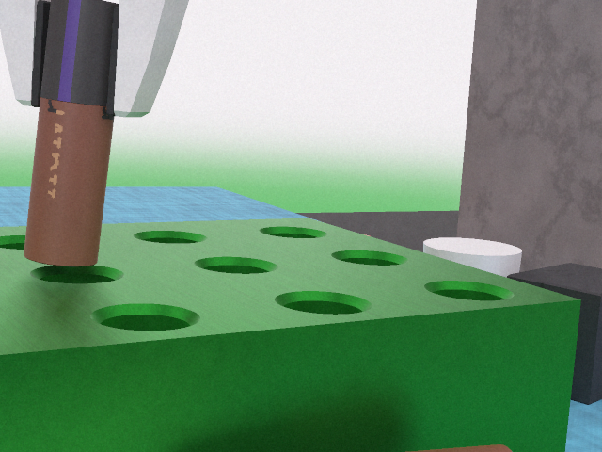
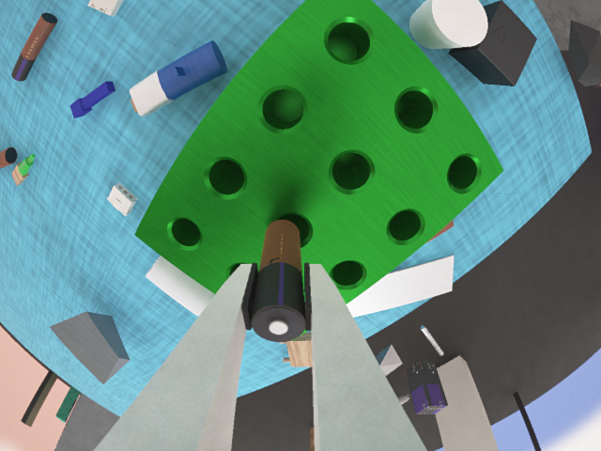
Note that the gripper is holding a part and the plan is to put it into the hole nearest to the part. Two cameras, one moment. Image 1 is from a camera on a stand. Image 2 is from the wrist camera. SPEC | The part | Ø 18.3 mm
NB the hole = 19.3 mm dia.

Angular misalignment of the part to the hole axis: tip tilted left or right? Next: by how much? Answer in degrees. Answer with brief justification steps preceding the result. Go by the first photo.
Tip at [60, 259]
50 mm back along its center line: [82, 61]
If it were straight, that would be at [65, 60]
The difference has a component of 17.5 px right
At about 4.17 px/mm, that's 17.5 / 4.17 = 4.2 mm
Its rear end leans asin(4.2 / 50) = 5° that way, so its tip points left
Final answer: left, 5°

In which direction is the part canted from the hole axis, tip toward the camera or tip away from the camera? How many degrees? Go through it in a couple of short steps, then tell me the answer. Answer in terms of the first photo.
If it were straight, the part would be seen about 79° from end-on
It's seen about 79° from end-on
Its rear end leans 79 - 79 = 0°
Final answer: 0°
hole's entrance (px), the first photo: [77, 273]
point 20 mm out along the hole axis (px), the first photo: [79, 195]
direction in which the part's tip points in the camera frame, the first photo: [-0.14, 0.98, 0.13]
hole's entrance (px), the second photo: [291, 231]
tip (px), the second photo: [282, 235]
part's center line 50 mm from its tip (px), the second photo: [279, 296]
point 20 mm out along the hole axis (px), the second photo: [288, 252]
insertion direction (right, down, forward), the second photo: [0.03, -0.48, 0.88]
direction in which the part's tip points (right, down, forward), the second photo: [-0.04, -0.43, 0.90]
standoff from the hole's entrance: 3.1 mm
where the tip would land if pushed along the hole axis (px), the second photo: [282, 232]
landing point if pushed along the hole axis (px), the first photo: [60, 271]

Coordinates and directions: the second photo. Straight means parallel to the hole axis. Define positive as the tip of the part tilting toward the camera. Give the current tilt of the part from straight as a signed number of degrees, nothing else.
-3
